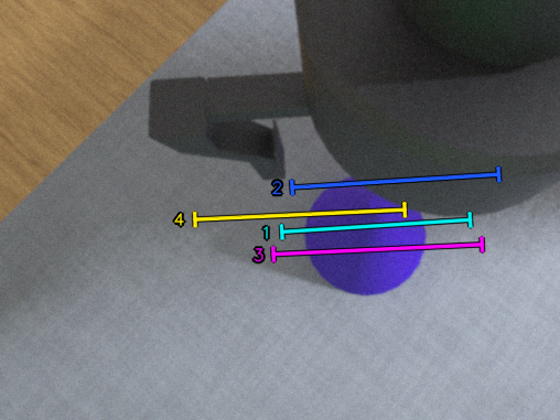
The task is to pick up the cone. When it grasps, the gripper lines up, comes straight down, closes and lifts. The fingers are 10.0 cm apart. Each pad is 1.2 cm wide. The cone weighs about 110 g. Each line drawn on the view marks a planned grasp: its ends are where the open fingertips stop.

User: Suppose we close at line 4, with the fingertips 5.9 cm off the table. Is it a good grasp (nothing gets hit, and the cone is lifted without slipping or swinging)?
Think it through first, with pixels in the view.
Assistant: Open fingertips: (195, 219) and (404, 209)
Way in: clear.
The fingers overlap it by 1.7 cm from their tips.
Width at the pads: 2.1 cm
Once gripped, the pads press on it about 25° from head-on.
Weight: about 110 g
Center of mass: (367, 227), 0.1 cm horizontally from the middle of where it's gripped
The pads can hold that.
Answer: Yes.
